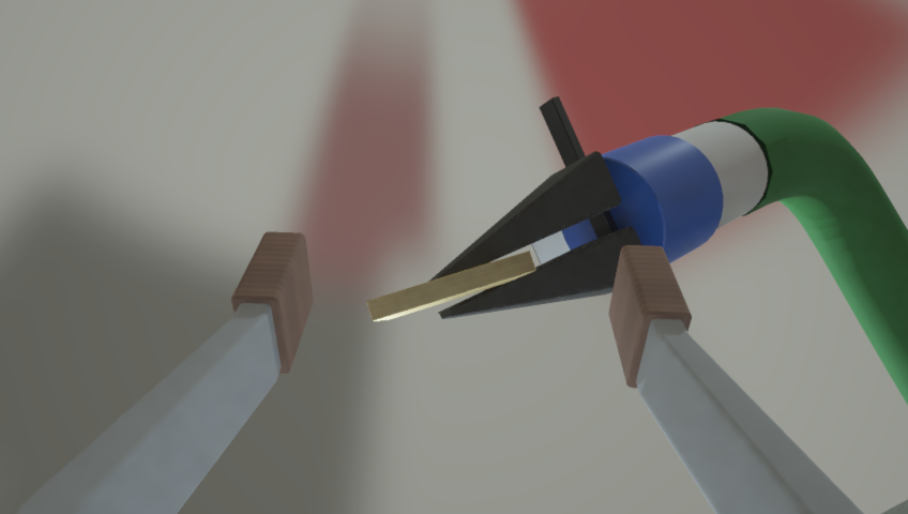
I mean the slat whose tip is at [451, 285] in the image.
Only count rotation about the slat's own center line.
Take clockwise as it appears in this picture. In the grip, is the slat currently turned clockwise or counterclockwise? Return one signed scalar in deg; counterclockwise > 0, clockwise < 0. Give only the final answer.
-6.5
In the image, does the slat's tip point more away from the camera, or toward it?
Toward
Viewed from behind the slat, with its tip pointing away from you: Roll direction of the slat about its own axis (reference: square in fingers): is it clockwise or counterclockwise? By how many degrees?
Counterclockwise, 6.5°
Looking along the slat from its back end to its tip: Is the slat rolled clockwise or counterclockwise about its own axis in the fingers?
Counterclockwise
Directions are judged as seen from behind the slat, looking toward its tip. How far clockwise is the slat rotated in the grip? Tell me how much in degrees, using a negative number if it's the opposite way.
-6.5
